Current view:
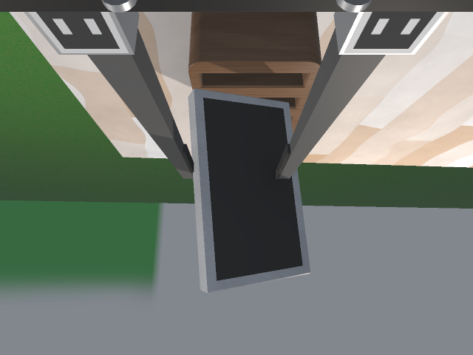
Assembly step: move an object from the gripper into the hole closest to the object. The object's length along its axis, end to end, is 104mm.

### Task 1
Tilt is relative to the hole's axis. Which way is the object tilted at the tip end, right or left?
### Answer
Left
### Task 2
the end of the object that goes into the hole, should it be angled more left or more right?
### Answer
right
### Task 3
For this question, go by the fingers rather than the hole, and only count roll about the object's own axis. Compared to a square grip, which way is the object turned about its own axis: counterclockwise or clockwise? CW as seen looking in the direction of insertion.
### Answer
clockwise
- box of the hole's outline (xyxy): [199, 74, 308, 87]
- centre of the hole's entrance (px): [253, 80]
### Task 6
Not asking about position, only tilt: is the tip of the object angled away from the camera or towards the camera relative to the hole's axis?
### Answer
towards
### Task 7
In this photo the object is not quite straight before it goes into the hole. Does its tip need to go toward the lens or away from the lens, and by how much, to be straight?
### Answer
Away from the lens, 8°
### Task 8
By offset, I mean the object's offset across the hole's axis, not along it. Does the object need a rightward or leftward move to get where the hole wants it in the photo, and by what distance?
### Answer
Rightward, 7.4 mm
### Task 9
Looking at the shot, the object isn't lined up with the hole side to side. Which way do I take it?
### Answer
Right
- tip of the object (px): [241, 99]
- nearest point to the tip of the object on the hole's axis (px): [253, 102]
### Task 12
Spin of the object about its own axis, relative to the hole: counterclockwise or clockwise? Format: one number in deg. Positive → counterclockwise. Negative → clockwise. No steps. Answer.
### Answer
-27
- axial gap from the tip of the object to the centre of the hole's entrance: 15.7 mm
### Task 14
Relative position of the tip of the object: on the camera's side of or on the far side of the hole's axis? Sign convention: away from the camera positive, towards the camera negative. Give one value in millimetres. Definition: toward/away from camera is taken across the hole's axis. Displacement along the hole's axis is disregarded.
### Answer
-4.6
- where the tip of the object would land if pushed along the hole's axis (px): [241, 76]
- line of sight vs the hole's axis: 54 degrees
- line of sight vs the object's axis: 65 degrees
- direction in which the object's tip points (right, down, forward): [-0.09, -0.98, 0.17]
